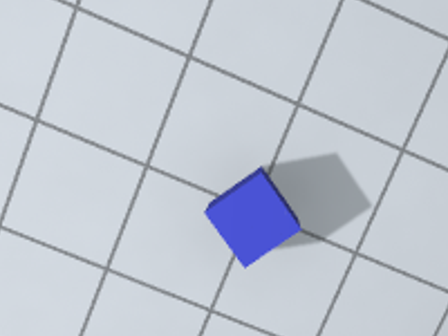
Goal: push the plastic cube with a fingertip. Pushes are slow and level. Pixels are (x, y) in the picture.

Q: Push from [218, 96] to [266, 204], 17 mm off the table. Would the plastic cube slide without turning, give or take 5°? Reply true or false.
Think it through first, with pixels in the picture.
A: In the picture, it goes mostly down.
The center of mass is at [253, 215].
The push's line passes right of the center of mass.
Pushing down, right of the center of mass, turns it clockwise.
Answer: false
